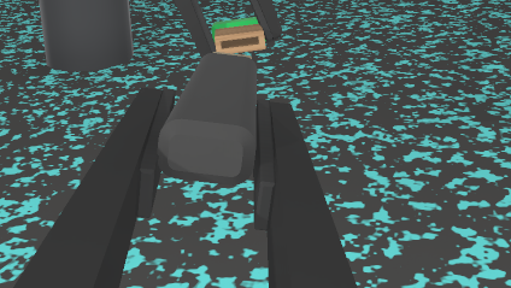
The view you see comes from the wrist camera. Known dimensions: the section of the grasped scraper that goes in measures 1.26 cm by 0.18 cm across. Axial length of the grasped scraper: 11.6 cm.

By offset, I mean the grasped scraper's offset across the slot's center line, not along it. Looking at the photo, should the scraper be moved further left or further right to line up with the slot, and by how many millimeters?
Further right, 3.0 mm
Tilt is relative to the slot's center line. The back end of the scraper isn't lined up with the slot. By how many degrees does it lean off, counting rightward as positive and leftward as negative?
-3°
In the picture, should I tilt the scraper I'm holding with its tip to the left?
Yes
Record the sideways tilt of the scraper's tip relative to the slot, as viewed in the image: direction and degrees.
Right, 3°
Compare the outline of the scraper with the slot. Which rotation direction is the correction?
Counterclockwise
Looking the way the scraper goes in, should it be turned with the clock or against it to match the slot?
Against it
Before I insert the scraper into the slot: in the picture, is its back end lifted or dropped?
Lifted
